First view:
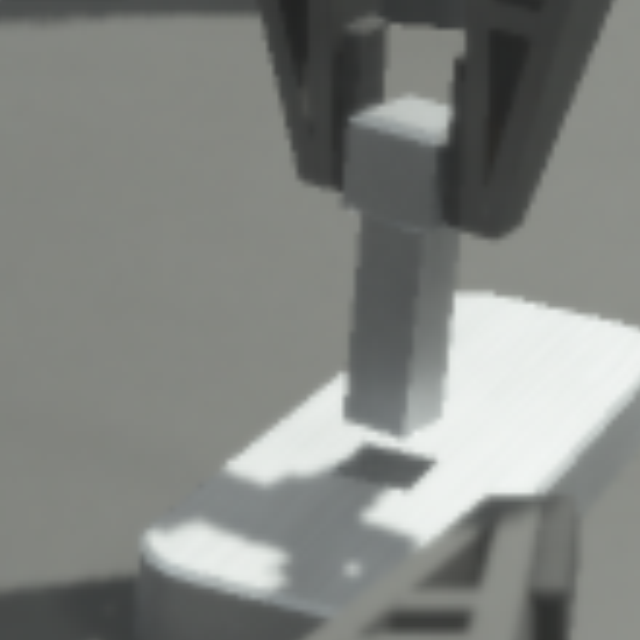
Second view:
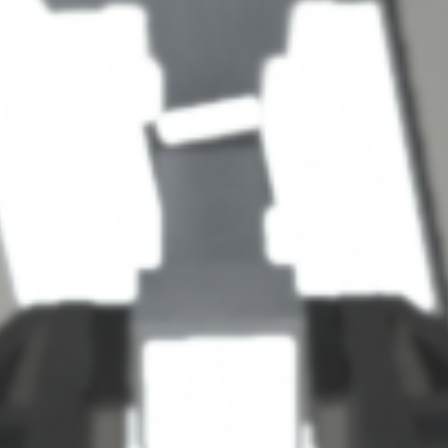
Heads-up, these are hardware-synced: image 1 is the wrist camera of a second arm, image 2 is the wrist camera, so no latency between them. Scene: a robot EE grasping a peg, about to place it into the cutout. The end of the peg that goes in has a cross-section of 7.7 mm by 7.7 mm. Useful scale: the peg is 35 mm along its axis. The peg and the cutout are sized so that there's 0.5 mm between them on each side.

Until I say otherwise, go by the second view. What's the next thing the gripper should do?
Roll the peg 10 degrees counterclockwise, as seen from its back end. Then guide it straight in.
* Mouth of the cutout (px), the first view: (385, 465)
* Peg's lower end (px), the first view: (392, 420)
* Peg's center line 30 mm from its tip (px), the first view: (418, 156)
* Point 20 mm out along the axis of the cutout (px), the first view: (401, 293)
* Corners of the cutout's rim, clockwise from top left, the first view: (331, 471), (364, 441), (438, 459), (406, 489)
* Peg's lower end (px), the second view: (209, 197)
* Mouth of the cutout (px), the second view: (209, 165)
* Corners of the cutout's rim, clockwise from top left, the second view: (140, 122), (255, 100), (277, 207), (163, 228)
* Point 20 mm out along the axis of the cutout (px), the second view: (214, 271)
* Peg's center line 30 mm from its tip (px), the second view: (218, 374)
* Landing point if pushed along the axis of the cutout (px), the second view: (208, 171)
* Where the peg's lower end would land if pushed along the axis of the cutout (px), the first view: (388, 464)

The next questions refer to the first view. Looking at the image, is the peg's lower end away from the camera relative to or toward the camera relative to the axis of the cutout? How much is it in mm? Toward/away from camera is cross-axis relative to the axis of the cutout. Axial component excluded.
0 mm
